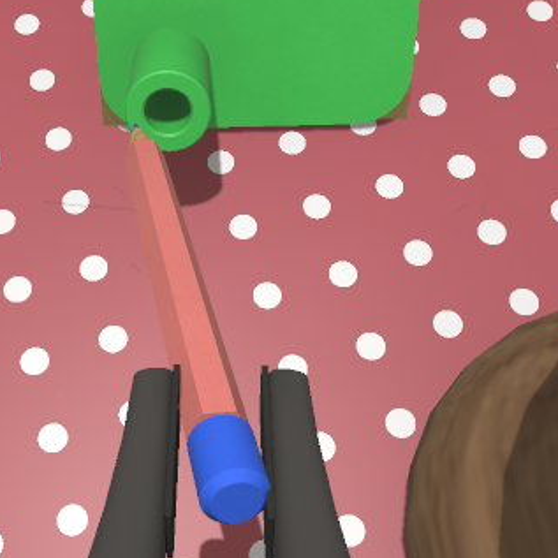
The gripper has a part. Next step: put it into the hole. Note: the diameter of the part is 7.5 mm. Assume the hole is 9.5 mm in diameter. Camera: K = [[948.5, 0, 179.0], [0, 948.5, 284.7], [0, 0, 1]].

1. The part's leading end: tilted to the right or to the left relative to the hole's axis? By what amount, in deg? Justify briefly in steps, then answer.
Leading end at (135, 125)
50 mm back along its center line: (167, 243)
If it were straight, that would be at (115, 256)
The difference has a component of 49.4 px to the right
At about 6.6 px/mm, that's 49.4 / 6.6 = 7.5 mm
Its rear end leans asin(7.5 / 50) = 9° that way, so its leading end points to the left
=> left, 9 degrees

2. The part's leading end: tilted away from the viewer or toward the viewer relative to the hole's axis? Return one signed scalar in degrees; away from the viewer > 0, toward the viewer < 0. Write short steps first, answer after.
If it were straight, the part would be seen about 24° from end-on
It's seen about 21° from end-on
Its rear end leans 24 - 21 = 3° toward the viewer, so its leading end points away from the viewer
=> +3

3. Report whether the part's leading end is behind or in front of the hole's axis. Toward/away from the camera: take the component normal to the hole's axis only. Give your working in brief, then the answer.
Leading end at (135, 125), hole at (167, 112)
Gap along the axis ≈ 5.2 mm
Pushed straight in, it lands at (136, 114)
Its miss has a component of 5.7 px away from the viewer
Scale that way ≈ 4.66 px/mm
Offset = 5.7 / 4.66 = 1.2 mm
=> behind

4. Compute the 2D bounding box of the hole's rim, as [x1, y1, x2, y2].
[144, 90, 191, 134]

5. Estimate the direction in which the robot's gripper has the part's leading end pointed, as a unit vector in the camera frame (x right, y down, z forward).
[-0.14, -0.50, 0.85]

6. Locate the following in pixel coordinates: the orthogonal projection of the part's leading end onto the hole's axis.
(166, 123)
